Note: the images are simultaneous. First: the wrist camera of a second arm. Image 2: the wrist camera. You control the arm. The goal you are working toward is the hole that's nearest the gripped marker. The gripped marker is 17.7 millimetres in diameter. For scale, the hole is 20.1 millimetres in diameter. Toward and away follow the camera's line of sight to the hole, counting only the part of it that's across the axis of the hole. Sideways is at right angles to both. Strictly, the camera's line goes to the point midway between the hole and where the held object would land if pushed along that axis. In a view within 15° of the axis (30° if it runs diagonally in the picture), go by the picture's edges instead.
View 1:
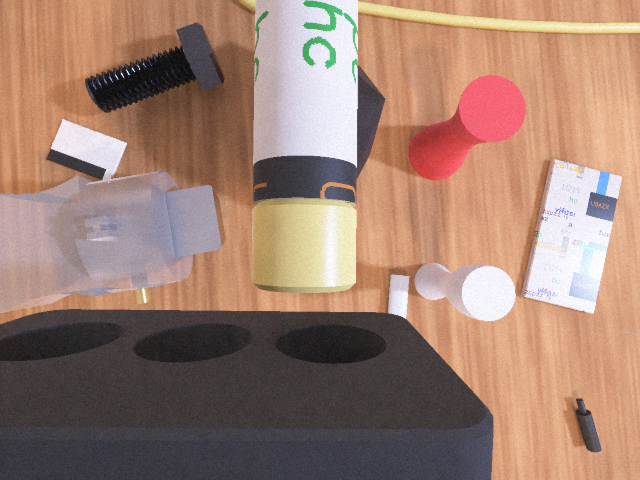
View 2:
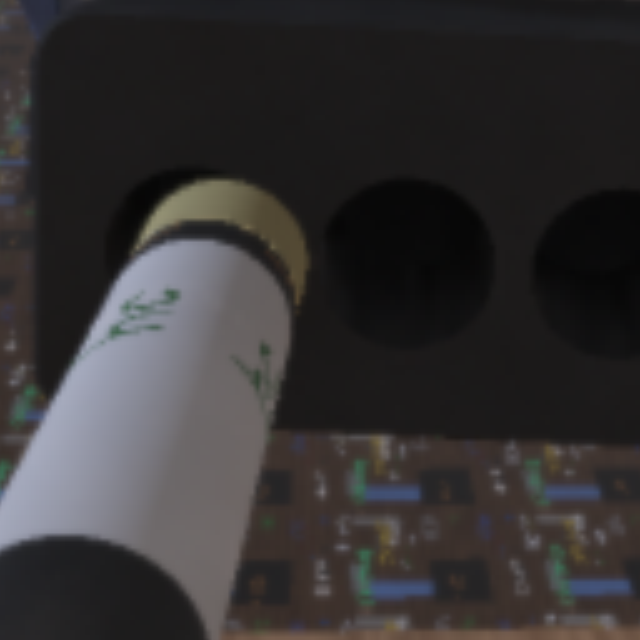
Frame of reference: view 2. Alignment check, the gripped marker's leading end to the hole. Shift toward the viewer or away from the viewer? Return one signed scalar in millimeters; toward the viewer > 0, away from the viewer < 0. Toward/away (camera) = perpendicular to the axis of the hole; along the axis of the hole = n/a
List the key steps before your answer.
View 2: leading end at (225, 256), hole at (193, 253)
View 1: leading end at (303, 287), hole at (330, 340)
Let g be the gap along the axis, d the offset away from view 2's camera, and s the offset to the right in view 2
s ≈ 3.2 mm
In view 2 it looks -1.4 mm out along the axis: 0.29 g + 0.96 d - 0.03 s = -1.4
In view 1 it looks 8.8 mm out along the axis: 0.94 g + 0.31 d + 0.13 s = 8.8
Solving: g = 10.4 mm, d = -4.5 mm
So: -4.5

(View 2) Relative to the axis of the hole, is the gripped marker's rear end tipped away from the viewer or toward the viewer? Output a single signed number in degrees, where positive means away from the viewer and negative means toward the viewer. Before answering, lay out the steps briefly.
If it were straight, the gripped marker would be seen about 16° from end-on
It's seen about 21° from end-on
Its rear end leans 21 - 16 = 5° away from the viewer, so its leading end points toward the viewer
So: 5
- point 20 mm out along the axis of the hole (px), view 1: (332, 230)
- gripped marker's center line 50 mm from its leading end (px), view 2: (146, 463)
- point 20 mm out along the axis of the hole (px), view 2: (165, 304)
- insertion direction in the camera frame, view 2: [0.00, -0.21, 0.98]
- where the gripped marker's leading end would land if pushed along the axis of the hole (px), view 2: (236, 232)
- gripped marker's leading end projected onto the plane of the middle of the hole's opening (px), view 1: (303, 346)
